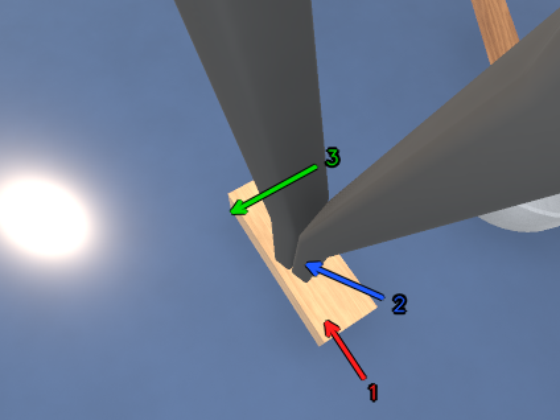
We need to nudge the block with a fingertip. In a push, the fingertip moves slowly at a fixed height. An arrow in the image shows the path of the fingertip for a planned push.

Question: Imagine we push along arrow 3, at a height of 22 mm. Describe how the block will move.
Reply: It slides, and turns counterclockwise by about 35° (seen from above).
